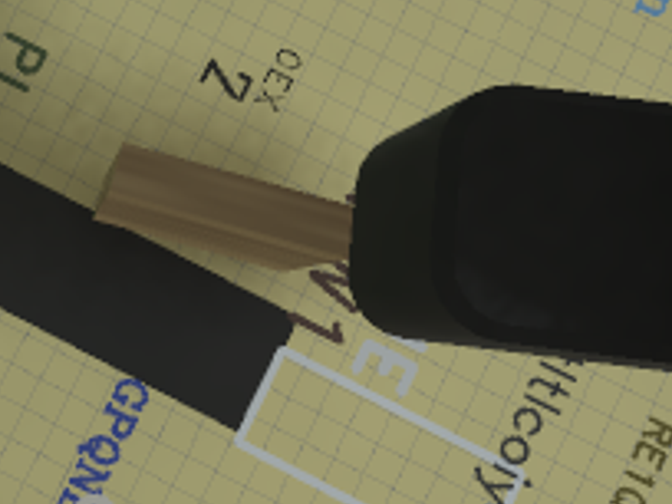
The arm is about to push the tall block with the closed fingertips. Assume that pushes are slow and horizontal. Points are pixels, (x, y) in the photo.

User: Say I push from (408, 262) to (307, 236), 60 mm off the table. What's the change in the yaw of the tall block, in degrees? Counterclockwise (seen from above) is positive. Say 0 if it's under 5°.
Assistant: 0
